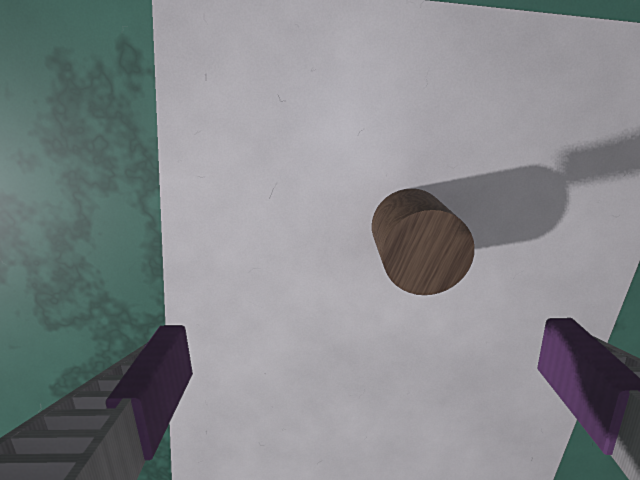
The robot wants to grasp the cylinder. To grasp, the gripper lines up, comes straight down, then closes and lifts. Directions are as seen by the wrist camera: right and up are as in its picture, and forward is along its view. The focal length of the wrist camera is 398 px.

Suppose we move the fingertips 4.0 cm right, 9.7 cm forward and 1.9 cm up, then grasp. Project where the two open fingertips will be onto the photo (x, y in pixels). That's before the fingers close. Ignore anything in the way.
[321, 265] and [514, 261]

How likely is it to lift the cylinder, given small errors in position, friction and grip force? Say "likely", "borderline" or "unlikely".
borderline

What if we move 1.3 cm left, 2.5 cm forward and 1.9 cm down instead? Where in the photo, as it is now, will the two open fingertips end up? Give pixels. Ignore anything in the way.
[177, 383] and [466, 379]

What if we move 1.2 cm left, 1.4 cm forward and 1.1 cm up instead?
[169, 305] and [481, 299]

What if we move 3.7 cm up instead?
[189, 227] and [540, 219]
